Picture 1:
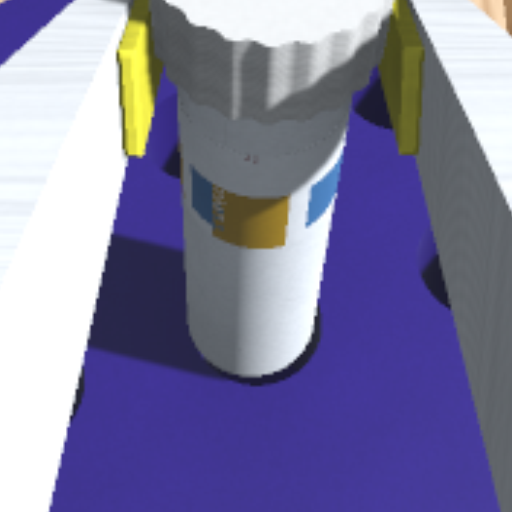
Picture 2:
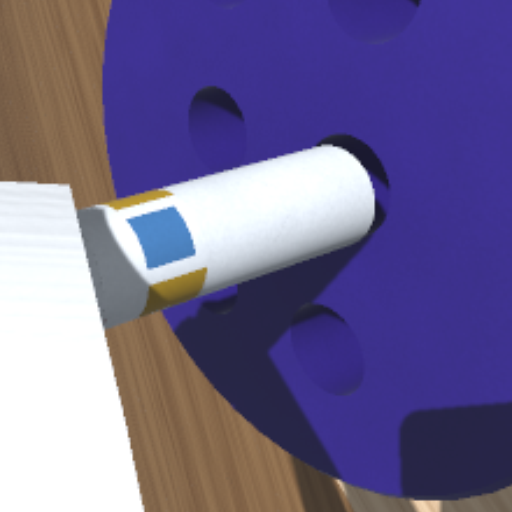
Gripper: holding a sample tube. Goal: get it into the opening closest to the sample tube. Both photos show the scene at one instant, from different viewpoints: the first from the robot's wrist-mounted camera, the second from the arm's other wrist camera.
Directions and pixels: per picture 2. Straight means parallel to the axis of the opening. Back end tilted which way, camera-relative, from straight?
Toward the camera.
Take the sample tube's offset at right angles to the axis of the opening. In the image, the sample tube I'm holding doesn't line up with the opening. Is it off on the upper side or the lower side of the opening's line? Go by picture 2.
lower
